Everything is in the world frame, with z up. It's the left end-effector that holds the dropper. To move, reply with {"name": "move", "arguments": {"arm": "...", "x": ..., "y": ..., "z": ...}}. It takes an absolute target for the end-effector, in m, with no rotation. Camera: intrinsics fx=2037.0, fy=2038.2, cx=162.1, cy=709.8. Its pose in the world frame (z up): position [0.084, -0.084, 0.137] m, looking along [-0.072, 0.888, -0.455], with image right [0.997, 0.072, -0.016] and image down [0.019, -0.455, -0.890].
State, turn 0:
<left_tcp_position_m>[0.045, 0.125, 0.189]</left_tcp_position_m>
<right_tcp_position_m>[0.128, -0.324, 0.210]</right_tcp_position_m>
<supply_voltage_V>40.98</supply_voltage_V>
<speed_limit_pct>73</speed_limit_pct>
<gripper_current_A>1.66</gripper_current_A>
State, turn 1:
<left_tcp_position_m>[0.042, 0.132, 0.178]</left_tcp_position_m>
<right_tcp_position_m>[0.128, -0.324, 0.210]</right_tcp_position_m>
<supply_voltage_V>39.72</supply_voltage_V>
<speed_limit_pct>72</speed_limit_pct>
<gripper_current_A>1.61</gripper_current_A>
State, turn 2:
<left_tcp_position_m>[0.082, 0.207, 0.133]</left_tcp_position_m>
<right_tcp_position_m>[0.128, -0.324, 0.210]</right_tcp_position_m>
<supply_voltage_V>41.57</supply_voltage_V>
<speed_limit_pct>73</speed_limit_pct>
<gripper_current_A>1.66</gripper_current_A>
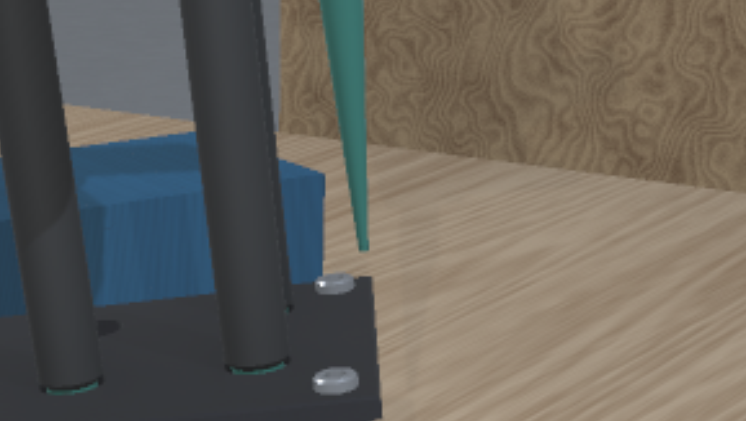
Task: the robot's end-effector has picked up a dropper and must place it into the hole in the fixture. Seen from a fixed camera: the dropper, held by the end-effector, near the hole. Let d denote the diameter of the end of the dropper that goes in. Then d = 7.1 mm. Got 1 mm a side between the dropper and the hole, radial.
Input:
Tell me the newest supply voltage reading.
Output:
41.57 V
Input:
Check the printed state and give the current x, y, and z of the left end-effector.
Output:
[0.082, 0.207, 0.133]
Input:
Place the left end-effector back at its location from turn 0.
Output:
{"name": "move", "arguments": {"arm": "left", "x": 0.045, "y": 0.125, "z": 0.189}}
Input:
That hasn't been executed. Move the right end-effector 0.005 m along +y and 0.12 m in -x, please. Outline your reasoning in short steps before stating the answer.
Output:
Now at [0.128, -0.324, 0.210]
Move by [-0.120, 0.005, 0.000]
x: 0.128 - 0.120 = 0.008
y: -0.324 + 0.005 = -0.319
z: 0.210 + 0.000 = 0.210
=> {"name": "move", "arguments": {"arm": "right", "x": 0.008, "y": -0.319, "z": 0.210}}
